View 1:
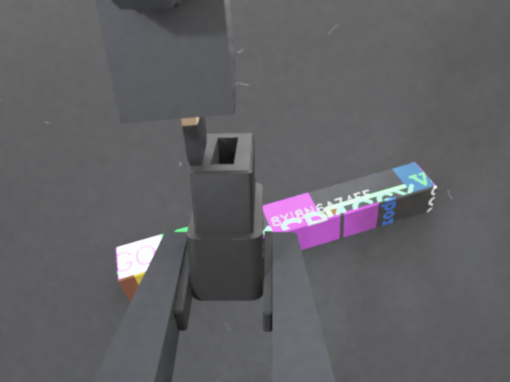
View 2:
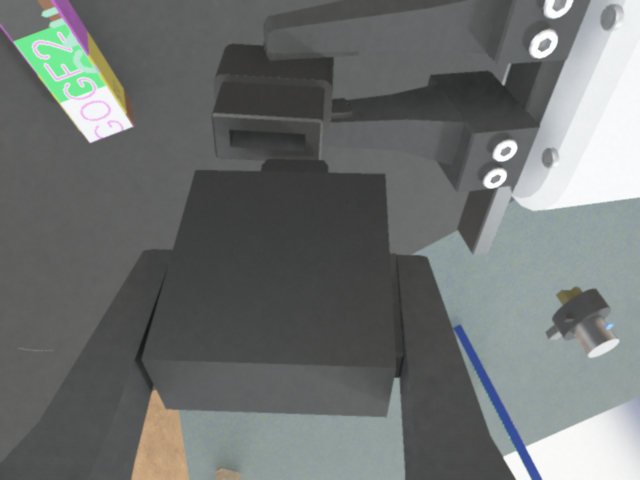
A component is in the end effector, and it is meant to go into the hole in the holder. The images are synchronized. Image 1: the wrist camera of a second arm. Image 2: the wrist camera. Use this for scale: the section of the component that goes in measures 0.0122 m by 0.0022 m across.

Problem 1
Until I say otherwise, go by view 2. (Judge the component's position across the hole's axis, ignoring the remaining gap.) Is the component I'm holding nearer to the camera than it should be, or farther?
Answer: It's farther than it should be.

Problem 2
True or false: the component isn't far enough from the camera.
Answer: False

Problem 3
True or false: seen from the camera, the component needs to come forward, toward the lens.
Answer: True

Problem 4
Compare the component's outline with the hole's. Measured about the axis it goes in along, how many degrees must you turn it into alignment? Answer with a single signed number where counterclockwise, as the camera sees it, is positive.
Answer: -2.9 degrees

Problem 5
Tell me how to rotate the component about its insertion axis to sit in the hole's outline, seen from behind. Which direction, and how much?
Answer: Clockwise, 2.9 degrees

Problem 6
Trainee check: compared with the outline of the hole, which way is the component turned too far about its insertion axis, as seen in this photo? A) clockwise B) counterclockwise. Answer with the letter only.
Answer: B

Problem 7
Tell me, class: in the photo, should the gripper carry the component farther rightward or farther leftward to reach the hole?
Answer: It should carry it farther leftward.

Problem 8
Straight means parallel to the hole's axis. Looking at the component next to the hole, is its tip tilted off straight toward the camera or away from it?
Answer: Its tip is tilted off toward the camera.

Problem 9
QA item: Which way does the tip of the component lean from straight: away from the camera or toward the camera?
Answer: The tip leans 3.2° toward the camera.

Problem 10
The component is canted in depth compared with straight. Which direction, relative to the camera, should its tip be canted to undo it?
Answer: Away from the camera
